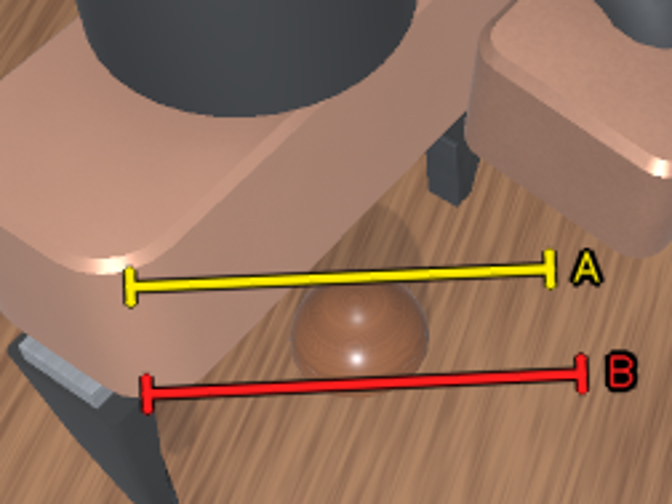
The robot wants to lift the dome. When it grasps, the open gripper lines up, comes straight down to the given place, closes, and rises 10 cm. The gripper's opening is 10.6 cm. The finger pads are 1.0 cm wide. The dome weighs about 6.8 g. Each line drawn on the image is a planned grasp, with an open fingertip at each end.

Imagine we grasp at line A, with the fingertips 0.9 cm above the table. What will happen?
It slips out as the fingers close.
